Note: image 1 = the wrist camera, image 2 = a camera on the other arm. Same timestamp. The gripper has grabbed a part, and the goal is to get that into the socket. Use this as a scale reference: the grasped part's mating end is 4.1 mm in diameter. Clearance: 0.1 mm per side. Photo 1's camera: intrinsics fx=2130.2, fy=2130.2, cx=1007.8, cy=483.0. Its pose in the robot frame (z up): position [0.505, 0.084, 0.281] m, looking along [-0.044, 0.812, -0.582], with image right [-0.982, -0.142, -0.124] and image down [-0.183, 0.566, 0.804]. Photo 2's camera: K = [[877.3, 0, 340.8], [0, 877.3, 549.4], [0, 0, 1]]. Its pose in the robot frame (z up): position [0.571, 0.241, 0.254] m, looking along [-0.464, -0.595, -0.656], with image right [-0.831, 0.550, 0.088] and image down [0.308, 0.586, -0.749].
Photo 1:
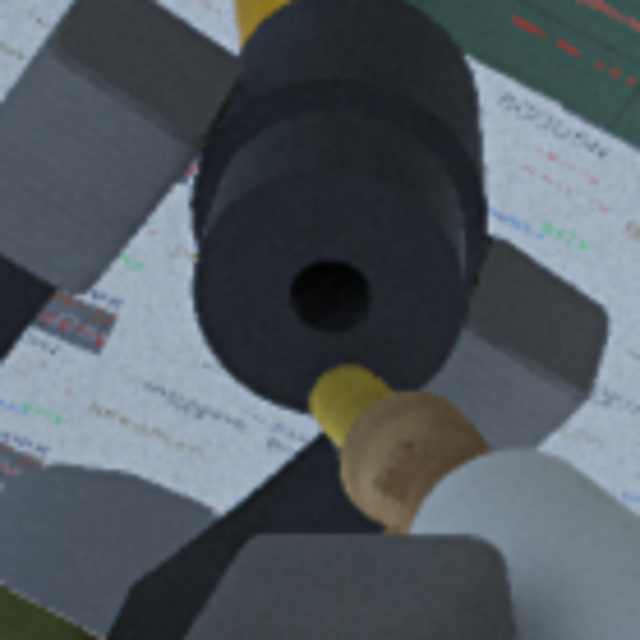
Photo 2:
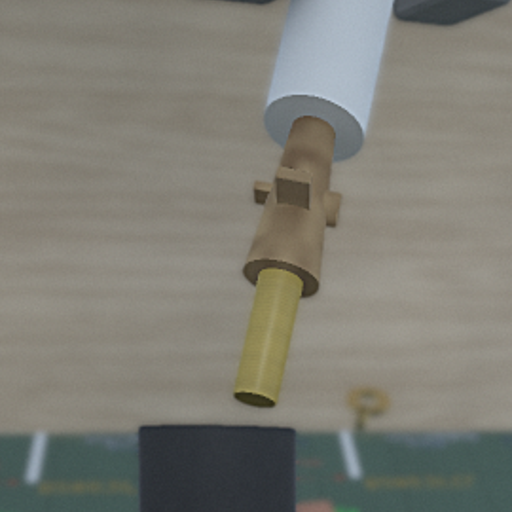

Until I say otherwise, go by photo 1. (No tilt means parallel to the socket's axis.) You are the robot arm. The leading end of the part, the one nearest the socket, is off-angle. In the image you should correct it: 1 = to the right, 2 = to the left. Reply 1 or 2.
1
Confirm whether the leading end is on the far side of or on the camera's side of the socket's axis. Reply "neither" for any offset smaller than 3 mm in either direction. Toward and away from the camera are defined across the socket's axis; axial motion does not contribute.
Far side
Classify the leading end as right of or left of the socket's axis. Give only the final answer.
Right
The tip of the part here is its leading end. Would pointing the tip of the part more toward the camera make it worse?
No
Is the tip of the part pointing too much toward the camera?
No
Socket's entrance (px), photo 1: [331, 296]
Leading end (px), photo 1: [347, 400]
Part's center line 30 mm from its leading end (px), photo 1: [533, 571]
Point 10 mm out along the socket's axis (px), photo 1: [322, 360]
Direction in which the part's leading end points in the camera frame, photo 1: [-0.53, -0.29, 0.80]
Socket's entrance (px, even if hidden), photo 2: [218, 427]
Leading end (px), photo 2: [254, 400]
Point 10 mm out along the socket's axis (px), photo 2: [217, 317]
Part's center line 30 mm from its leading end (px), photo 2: [320, 101]
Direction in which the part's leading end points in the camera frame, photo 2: [-0.19, 0.97, -0.17]
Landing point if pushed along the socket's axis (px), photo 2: [254, 426]
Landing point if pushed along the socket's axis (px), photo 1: [348, 385]
